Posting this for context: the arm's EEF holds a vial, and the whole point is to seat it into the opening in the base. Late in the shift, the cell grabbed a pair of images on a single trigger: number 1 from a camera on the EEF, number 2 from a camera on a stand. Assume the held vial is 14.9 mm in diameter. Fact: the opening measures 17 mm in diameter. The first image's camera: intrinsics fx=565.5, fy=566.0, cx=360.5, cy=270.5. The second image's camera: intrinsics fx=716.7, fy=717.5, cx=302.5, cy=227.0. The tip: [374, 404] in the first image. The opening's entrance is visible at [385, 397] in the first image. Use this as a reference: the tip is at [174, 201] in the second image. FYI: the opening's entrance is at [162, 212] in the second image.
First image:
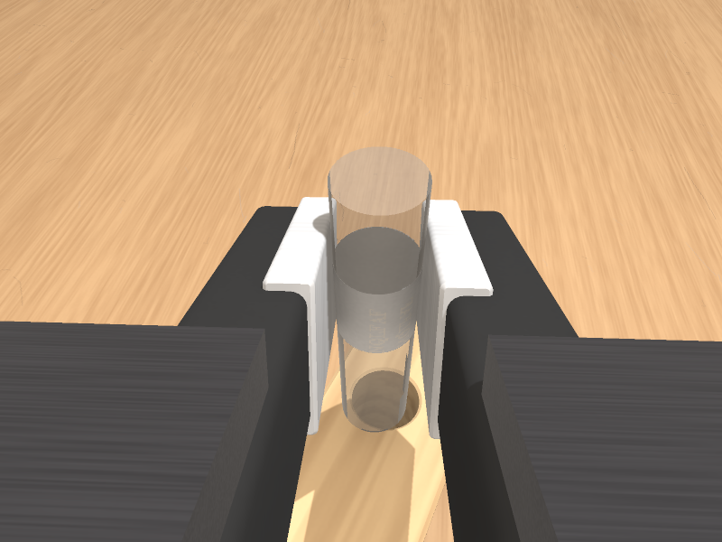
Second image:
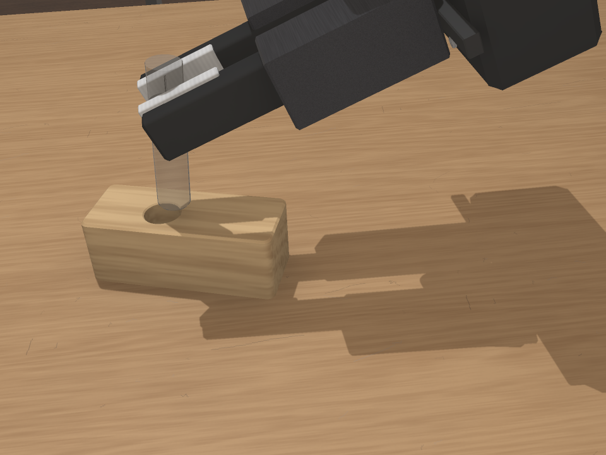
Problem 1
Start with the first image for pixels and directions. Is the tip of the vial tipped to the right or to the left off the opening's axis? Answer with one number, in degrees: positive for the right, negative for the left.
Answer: 3

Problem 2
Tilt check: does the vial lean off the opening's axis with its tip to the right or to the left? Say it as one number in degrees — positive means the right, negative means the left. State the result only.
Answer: 3

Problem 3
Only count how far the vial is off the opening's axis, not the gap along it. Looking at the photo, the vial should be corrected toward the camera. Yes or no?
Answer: No

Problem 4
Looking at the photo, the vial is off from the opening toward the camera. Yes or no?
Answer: Yes

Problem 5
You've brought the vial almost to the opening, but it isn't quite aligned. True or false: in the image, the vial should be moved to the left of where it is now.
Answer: False

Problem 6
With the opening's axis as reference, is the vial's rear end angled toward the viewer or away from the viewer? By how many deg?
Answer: 5 degrees toward

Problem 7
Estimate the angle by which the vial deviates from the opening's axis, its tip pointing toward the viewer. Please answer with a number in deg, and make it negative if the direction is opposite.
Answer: -5
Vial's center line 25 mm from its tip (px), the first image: [375, 345]
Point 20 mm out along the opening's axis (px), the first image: [393, 349]
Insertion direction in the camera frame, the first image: [-0.05, 0.70, 0.71]
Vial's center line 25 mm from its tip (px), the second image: [170, 155]
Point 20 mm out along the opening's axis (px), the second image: [155, 175]
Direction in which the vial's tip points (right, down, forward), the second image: [-0.05, 0.78, 0.62]
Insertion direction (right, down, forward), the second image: [0.03, 0.81, 0.59]
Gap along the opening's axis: 7.0 mm
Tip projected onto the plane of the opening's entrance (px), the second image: [176, 214]
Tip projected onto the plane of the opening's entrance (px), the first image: [372, 419]
